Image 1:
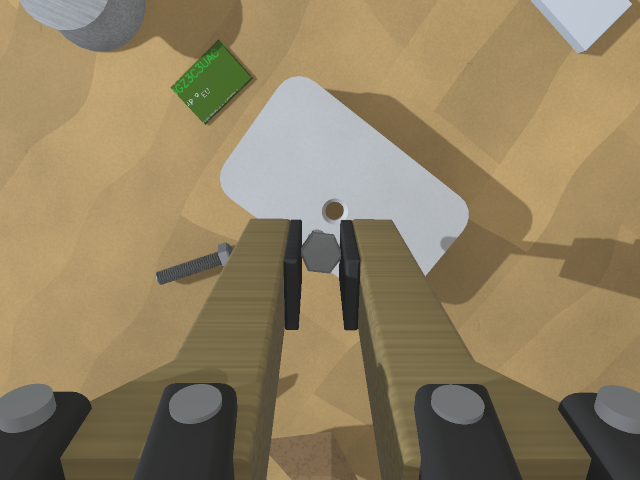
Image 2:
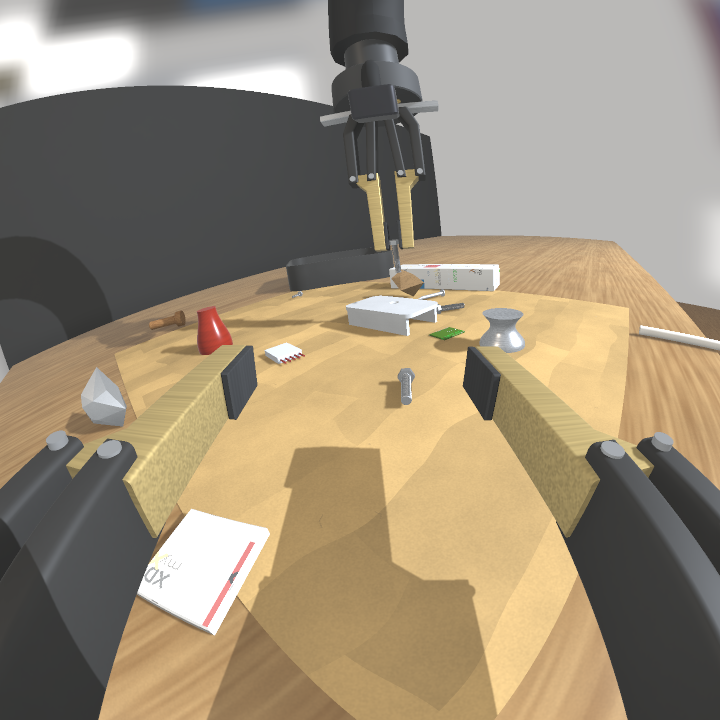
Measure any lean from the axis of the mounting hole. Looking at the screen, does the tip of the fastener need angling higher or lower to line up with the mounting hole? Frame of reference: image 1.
Higher

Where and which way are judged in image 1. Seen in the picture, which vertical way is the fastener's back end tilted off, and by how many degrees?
Up, 5°

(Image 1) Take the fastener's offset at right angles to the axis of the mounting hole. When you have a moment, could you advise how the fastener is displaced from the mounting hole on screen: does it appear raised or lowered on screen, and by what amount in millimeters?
Lowered, 3 mm

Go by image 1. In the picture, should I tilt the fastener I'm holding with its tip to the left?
No

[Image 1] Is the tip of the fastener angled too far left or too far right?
Too far left

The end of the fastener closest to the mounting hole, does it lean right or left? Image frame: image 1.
It leans left.

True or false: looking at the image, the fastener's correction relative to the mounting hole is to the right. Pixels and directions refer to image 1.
True
